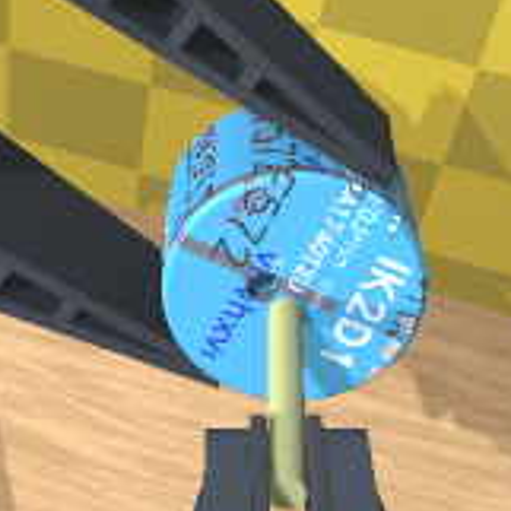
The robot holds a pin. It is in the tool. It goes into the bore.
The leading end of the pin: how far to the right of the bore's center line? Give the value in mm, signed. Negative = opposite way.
2.6

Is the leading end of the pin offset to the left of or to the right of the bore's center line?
right

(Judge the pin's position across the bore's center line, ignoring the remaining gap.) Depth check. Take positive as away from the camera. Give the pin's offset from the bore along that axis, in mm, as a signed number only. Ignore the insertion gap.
+2.9

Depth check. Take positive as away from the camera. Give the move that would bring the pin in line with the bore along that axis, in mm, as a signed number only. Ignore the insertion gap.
-2.9

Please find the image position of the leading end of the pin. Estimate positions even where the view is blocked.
x=285, y=311

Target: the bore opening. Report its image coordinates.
x=263, y=288

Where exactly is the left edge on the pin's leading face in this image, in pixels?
x=268, y=312

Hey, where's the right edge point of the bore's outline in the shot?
x=281, y=287

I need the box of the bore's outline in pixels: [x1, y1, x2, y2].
[246, 273, 281, 303]

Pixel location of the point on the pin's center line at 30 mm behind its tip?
x=286, y=474

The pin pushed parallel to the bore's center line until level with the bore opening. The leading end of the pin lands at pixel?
x=284, y=306
